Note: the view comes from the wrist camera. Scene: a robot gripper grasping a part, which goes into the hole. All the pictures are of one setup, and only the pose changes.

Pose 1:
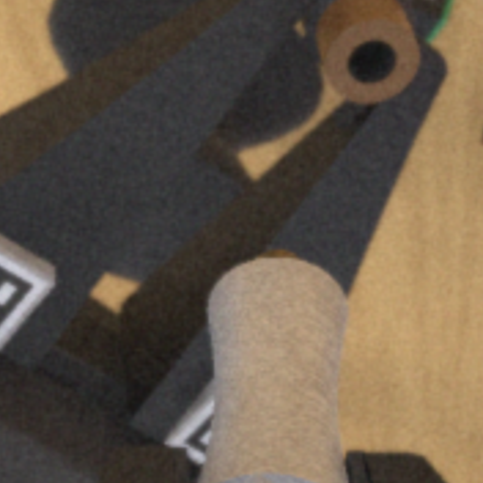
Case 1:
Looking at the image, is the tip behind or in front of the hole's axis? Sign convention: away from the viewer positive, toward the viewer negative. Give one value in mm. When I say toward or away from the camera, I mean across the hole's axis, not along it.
7

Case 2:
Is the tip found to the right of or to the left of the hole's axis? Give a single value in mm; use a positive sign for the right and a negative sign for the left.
-19

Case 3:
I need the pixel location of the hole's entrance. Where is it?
(372, 62)

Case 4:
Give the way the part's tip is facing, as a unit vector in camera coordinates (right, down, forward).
[0.16, -0.59, 0.79]

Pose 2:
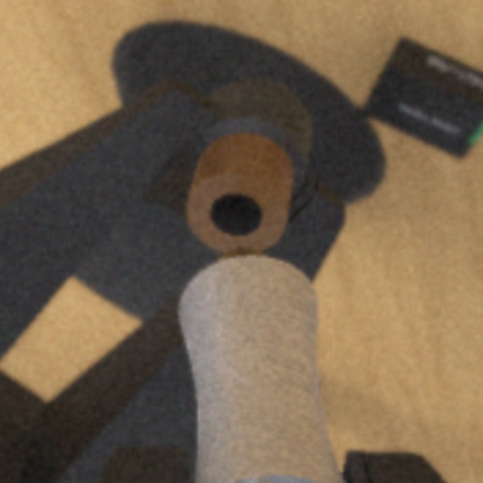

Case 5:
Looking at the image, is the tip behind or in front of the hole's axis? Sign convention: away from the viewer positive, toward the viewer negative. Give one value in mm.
2

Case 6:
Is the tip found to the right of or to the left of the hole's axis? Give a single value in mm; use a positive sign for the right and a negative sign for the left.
2

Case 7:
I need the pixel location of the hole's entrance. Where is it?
(236, 214)

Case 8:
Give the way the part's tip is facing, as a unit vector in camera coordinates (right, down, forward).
[0.06, -0.60, 0.79]
